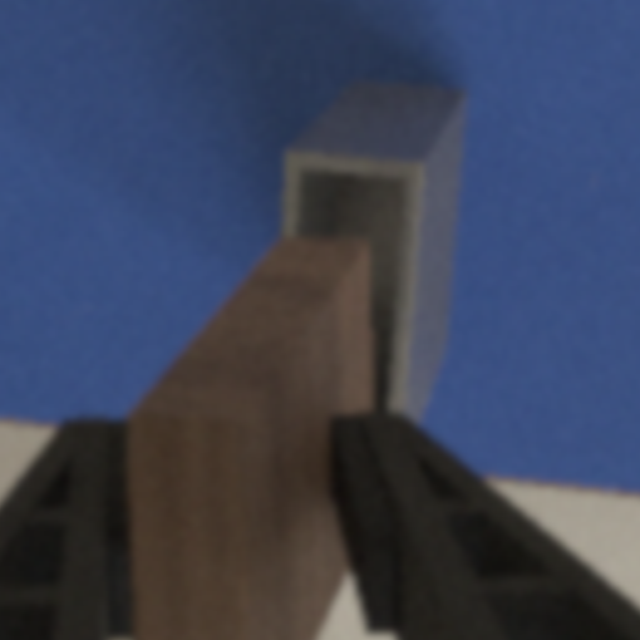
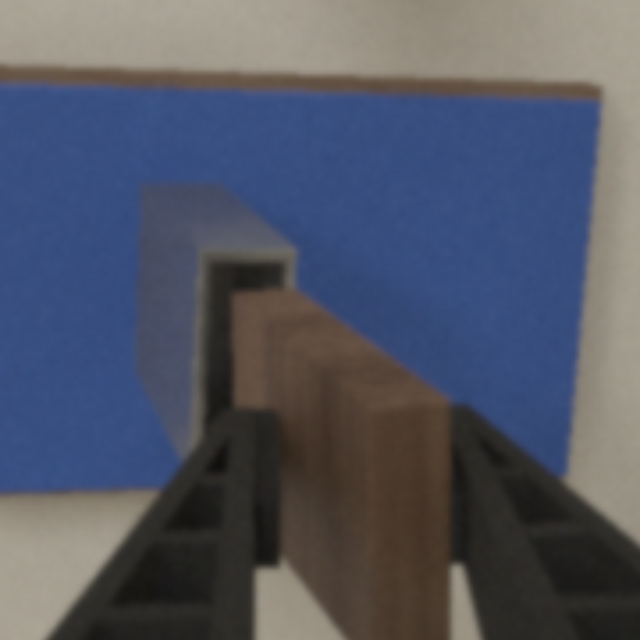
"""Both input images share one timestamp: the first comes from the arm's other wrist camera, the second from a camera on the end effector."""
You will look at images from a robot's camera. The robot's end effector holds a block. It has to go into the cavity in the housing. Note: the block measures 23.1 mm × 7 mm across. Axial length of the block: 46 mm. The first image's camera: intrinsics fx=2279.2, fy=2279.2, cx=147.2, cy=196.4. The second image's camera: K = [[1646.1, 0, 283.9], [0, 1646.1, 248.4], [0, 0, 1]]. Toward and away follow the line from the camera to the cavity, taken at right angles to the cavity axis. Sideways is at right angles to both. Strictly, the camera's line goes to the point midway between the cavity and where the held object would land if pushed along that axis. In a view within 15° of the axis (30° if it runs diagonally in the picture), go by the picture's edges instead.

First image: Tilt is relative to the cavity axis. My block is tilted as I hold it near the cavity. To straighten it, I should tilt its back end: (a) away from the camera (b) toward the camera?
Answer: b

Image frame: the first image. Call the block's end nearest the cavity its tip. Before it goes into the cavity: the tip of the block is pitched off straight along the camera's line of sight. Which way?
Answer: Toward the lens

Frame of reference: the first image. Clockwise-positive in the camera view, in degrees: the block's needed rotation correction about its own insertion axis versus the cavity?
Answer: 4°

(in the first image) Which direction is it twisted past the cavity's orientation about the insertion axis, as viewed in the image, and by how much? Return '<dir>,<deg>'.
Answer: counterclockwise,4

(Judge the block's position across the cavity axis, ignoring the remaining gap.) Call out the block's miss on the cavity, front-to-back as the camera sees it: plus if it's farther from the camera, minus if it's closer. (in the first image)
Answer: +0.7 mm

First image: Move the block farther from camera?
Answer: No

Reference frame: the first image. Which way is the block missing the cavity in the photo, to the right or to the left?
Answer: It's missing it to the right.

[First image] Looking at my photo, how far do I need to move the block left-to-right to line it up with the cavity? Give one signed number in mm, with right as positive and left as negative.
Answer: -1.3 mm

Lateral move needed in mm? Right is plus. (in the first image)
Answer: -1.3 mm
